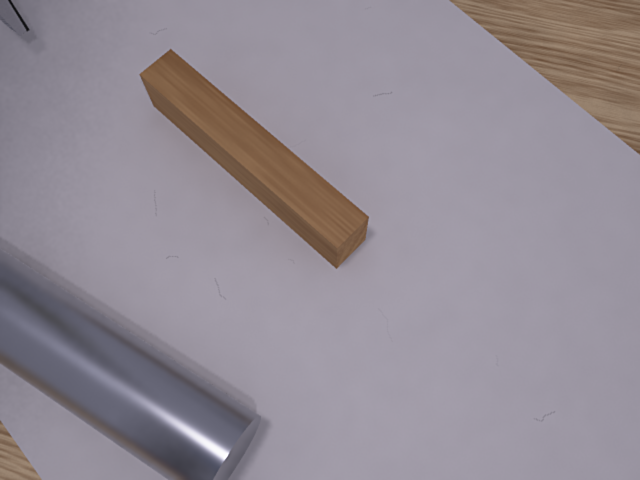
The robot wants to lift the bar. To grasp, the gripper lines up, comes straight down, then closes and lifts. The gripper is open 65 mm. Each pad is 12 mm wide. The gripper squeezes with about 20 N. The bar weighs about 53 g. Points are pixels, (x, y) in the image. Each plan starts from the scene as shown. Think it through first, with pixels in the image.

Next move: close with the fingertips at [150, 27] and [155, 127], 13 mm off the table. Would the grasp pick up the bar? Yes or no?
Way in: clear.
The fingers overlap it by 17 mm from their tips.
They only catch its edge, so the first finger pushes it aside.
Answer: No

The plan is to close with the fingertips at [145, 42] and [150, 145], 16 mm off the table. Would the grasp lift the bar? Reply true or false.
Way in: clear.
The fingers overlap it by 14 mm from their tips.
They meet a corner or a slope.
That's too steep for friction to hold.
Answer: false

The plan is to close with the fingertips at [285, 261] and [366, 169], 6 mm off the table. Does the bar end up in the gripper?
Way in: clear.
The fingers overlap it by 24 mm from their tips.
Width at the pads: 21 mm
Once gripped, the pads press on it head-on.
Weight: about 53 g
Center of mass: [251, 156], 47 mm horizontally from the middle of where it's gripped
The pads can hold that.
Answer: Yes.

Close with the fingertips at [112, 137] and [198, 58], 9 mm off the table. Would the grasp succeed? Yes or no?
Way in: clear.
The fingers overlap it by 20 mm from their tips.
Width at the pads: 21 mm
Once gripped, the pads press on it head-on.
Weight: about 53 g
Center of mass: [251, 156], 67 mm horizontally from the middle of where it's gripped
The pads can hold that.
Answer: Yes

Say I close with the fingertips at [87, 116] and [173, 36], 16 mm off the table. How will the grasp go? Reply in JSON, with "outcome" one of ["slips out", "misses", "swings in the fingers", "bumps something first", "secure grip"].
Way in: clear.
Between the pads: nothing. They close 6 mm to the side of it.
Answer: {"outcome": "misses"}
